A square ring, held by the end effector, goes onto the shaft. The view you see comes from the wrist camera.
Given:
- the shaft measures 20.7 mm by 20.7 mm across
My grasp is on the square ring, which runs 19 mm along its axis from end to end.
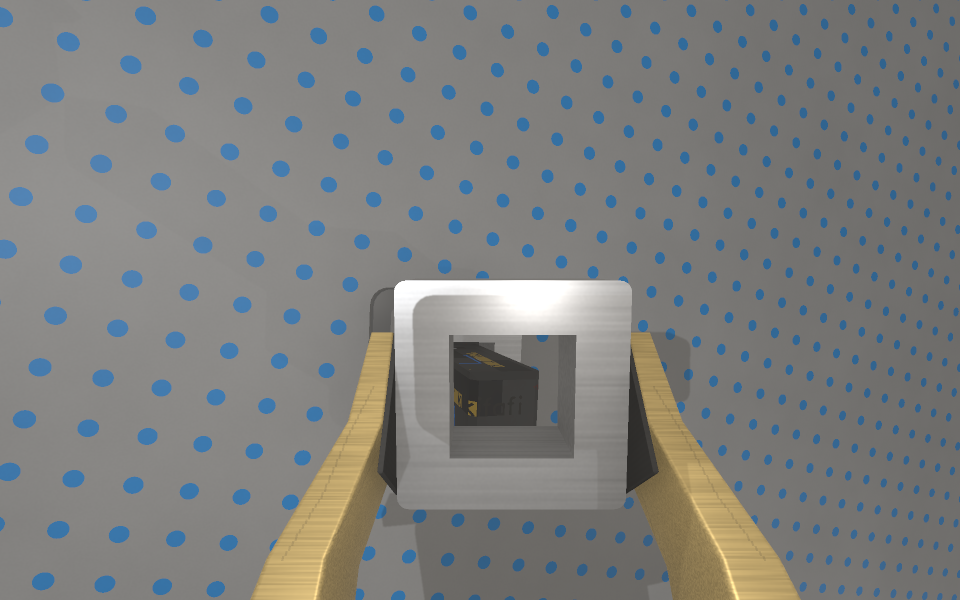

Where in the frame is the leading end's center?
(505, 375)

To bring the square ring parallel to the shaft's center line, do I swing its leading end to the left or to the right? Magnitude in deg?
Left, 18°

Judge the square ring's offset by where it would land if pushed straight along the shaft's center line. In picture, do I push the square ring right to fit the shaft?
Yes

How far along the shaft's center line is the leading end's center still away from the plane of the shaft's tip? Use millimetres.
10 mm

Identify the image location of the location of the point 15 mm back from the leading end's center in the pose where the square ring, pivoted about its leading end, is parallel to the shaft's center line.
(532, 389)

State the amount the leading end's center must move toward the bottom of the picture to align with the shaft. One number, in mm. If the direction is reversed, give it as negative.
12

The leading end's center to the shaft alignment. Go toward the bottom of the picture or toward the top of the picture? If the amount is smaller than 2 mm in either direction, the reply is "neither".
Down

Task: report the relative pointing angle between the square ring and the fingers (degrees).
52°

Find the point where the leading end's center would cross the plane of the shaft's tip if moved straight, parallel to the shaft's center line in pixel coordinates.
(491, 367)

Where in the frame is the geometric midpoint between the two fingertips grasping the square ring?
(507, 354)

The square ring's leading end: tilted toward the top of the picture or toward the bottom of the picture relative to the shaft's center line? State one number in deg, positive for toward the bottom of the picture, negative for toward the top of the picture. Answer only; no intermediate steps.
-2

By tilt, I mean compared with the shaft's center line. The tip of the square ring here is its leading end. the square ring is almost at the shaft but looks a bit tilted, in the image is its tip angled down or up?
its tip is angled up.

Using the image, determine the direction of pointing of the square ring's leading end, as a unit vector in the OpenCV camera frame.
[0.00, -0.08, 1.00]

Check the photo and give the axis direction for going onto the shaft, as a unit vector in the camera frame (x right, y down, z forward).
[-0.31, -0.05, 0.95]

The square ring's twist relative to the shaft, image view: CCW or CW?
CCW

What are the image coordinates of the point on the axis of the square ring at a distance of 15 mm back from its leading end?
(510, 392)

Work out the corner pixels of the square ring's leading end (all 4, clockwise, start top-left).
(407, 278), (605, 278), (600, 468), (410, 468)

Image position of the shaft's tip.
(506, 410)
